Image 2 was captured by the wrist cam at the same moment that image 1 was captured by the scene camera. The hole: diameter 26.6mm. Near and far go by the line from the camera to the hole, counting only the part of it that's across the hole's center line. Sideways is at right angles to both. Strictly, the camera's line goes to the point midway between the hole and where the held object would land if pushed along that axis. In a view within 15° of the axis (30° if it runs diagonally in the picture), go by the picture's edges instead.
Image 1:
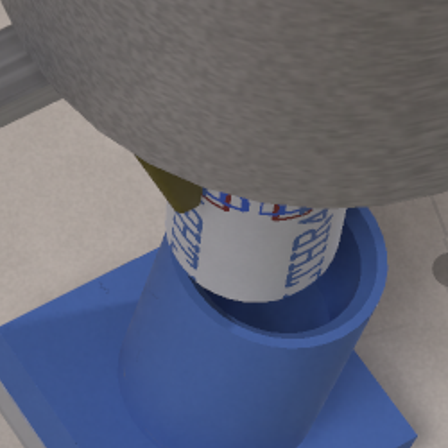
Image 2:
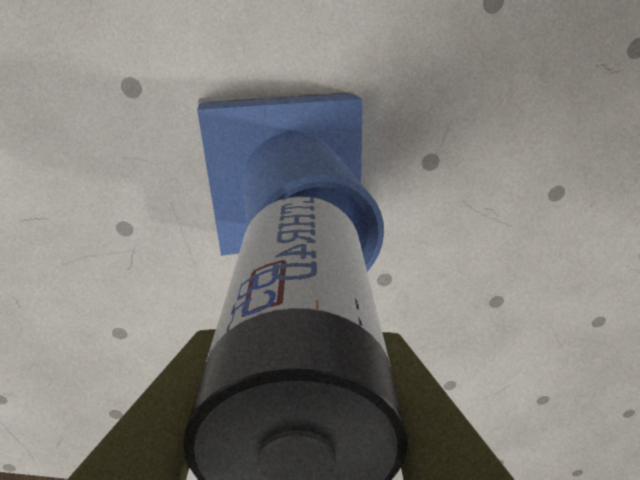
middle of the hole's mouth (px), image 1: (278, 249)
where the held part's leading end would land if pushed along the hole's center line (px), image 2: (296, 234)
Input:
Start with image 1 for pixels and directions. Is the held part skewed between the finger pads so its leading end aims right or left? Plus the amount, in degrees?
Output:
0 deg
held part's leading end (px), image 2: (301, 250)
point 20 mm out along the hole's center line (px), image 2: (337, 286)
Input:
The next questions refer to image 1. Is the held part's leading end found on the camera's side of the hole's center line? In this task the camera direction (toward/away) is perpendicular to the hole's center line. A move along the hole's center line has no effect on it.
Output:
yes
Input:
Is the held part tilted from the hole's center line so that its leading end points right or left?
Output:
right
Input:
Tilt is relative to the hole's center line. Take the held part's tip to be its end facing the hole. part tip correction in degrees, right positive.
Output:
-6
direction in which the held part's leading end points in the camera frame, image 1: [-0.02, 0.46, 0.89]
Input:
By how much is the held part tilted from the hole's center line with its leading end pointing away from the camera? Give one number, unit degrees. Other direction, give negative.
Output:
+8
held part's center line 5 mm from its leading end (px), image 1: (255, 208)
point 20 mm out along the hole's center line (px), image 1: (310, 180)
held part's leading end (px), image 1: (252, 223)
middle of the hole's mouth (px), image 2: (318, 241)
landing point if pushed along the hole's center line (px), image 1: (240, 250)
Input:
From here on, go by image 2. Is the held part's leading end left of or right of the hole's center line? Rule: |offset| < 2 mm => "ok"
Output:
left
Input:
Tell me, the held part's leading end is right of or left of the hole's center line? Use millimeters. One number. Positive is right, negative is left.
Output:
-4.5
